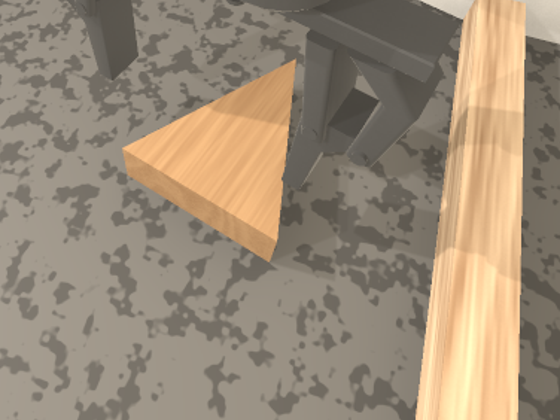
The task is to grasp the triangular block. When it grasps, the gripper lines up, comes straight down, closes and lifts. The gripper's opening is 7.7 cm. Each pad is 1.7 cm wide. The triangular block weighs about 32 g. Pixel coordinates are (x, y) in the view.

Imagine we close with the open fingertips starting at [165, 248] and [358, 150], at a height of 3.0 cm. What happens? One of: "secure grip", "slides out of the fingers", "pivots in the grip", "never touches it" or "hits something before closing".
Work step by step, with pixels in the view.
Way in: clear.
Between the pads: nothing. They close 0.9 cm short of it.
Answer: never touches it
